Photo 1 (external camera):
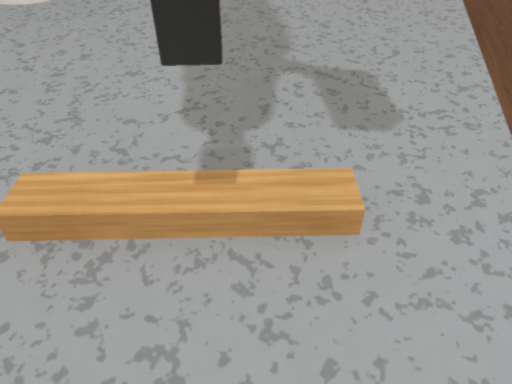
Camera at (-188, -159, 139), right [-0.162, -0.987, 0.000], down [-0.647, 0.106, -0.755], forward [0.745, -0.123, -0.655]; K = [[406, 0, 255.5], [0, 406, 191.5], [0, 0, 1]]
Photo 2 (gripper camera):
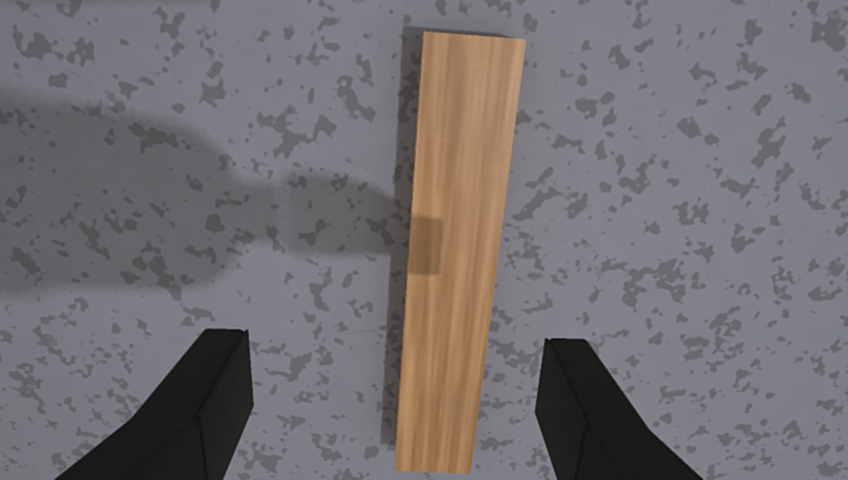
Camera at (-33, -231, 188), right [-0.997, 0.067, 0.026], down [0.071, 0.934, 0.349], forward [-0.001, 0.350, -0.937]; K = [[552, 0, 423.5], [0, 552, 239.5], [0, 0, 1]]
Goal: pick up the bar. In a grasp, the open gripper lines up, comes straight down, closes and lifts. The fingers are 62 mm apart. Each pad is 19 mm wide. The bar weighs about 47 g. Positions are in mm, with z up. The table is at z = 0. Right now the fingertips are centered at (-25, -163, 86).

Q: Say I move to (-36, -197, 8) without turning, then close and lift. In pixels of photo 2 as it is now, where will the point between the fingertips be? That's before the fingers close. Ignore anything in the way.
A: (425, 145)

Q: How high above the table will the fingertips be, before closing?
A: 8 mm

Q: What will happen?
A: It's held firmly, and lifts cleanly.

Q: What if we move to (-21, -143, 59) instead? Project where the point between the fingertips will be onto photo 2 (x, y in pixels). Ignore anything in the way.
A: (389, 378)

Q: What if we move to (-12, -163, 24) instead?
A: (358, 264)
